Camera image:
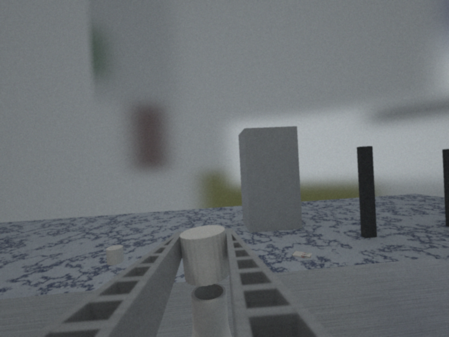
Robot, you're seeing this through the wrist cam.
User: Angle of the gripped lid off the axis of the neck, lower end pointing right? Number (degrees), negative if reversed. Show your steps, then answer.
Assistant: Lower end at (207, 274)
20 mm back along its center line: (203, 239)
If it were straight, that would be at (205, 239)
The difference has a component of 2.4 px left
At about 1.77 px/mm, that's 2.4 / 1.77 = 1.4 mm
Its top leans asin(1.4 / 20) = 4° that way, so its lower end points right
Answer: +4
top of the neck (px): (208, 291)
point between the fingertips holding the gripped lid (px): (205, 239)
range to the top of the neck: 14.7 cm
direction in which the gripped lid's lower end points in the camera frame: [0.12, 0.99, 0.01]
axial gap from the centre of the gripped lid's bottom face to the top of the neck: 10.1 mm
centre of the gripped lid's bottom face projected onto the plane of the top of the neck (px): (208, 291)
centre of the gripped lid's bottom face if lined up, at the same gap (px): (207, 273)
